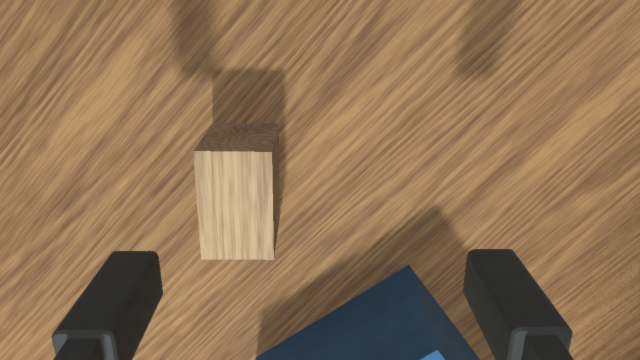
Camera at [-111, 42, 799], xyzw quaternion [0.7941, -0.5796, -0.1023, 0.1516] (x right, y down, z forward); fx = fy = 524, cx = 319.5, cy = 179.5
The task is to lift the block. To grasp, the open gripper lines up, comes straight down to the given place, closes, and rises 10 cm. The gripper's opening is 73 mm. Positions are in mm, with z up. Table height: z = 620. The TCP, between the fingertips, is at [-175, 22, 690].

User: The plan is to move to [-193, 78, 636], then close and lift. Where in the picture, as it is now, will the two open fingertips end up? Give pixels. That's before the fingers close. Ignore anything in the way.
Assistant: [27, 191] and [246, 190]

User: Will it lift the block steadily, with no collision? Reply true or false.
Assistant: false
